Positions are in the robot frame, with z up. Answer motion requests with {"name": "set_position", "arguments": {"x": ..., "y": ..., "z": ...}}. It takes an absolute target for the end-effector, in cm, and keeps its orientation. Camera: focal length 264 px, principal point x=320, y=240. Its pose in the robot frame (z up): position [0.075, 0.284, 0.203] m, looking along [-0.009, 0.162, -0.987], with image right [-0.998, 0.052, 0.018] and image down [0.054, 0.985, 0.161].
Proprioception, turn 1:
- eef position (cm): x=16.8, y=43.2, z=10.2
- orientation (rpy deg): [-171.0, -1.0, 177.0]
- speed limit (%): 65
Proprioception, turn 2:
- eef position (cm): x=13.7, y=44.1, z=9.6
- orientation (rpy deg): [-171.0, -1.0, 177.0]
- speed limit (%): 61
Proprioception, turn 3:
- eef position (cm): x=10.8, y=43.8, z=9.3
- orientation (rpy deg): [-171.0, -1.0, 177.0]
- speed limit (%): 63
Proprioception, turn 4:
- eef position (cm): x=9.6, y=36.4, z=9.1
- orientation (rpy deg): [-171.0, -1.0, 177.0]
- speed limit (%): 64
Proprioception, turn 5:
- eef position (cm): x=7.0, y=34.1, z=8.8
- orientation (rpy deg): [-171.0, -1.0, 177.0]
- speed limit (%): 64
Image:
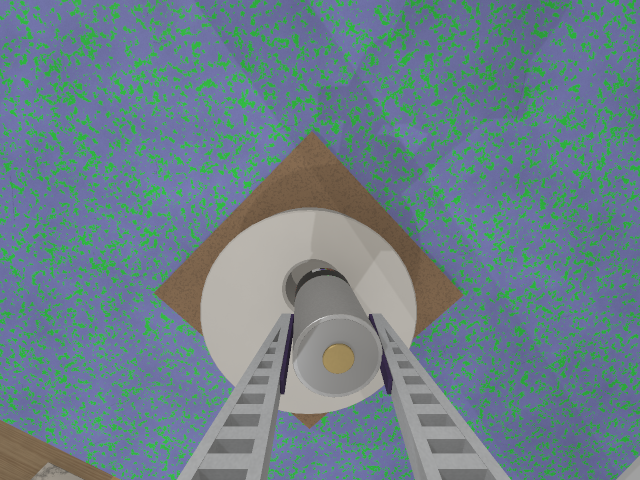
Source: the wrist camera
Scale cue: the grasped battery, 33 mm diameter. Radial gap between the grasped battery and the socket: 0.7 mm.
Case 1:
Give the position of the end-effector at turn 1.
x=16.8, y=43.2, z=10.2

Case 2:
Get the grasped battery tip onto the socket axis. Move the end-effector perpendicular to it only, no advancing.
{"name": "set_position", "arguments": {"x": 7.6, "y": 34.0, "z": 8.8}}
